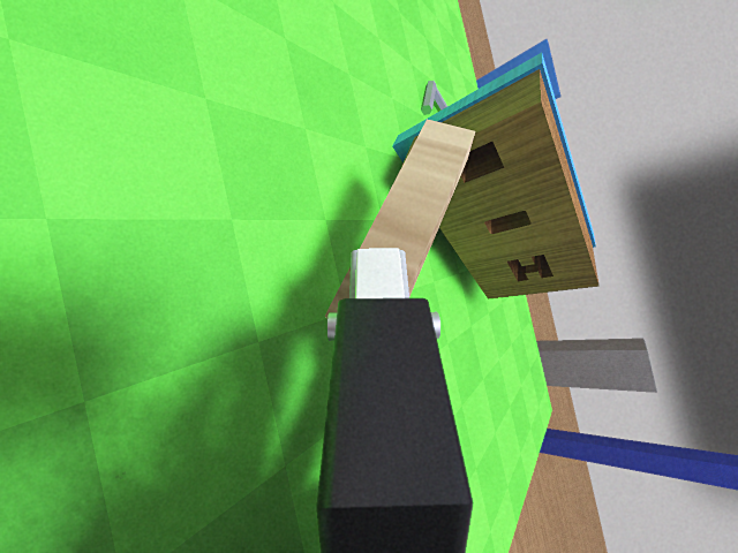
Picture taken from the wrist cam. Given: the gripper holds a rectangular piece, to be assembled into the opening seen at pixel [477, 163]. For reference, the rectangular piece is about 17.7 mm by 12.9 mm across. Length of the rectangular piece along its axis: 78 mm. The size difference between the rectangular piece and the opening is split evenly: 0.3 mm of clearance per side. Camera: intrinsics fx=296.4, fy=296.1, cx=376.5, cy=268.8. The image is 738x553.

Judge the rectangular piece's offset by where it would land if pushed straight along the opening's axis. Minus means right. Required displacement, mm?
-13.5 mm

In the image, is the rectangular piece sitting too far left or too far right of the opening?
Left

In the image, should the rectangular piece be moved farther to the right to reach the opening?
Yes

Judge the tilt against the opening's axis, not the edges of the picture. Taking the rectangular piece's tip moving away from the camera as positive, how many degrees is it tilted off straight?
-13°

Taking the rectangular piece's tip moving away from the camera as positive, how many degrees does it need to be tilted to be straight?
13°

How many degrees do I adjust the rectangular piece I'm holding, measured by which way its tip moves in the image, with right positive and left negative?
-7°

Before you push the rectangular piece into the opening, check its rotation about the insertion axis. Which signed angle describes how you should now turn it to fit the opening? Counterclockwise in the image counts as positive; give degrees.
+38°

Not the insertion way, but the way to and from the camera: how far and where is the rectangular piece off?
16.7 mm too close to the camera
